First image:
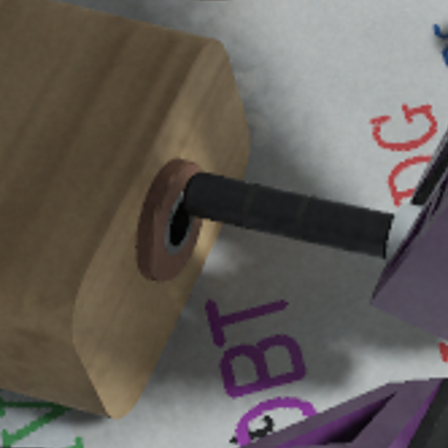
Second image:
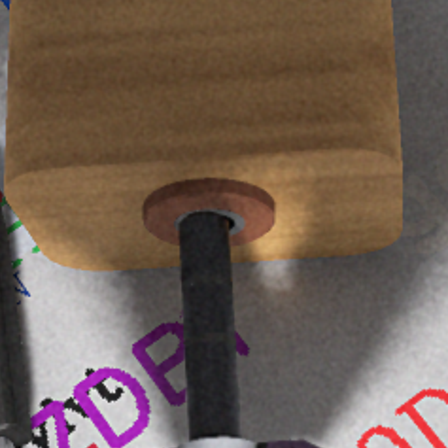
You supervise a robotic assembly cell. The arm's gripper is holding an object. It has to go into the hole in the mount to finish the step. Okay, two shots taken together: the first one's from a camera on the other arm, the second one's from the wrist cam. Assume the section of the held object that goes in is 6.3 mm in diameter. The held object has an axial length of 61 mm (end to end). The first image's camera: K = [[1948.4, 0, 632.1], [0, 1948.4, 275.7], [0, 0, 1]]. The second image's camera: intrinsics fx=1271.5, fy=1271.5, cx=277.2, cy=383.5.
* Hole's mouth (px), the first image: (180, 222)
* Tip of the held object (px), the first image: (189, 192)
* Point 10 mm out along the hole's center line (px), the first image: (246, 239)
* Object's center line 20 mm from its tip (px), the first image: (327, 223)
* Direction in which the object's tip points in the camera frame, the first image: [-0.97, -0.21, 0.13]
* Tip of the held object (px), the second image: (203, 218)
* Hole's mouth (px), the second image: (209, 223)
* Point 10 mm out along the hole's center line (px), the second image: (210, 293)
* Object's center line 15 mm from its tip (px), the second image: (209, 330)
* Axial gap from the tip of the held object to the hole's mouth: 3.1 mm
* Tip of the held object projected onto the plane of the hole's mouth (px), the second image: (202, 195)
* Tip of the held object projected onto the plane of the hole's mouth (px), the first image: (168, 186)

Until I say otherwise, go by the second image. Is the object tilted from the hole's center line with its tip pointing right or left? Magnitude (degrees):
2° left

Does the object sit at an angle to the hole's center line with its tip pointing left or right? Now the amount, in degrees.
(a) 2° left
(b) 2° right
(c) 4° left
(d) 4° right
a

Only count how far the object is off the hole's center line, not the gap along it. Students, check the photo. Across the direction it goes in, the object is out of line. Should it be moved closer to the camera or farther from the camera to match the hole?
Farther
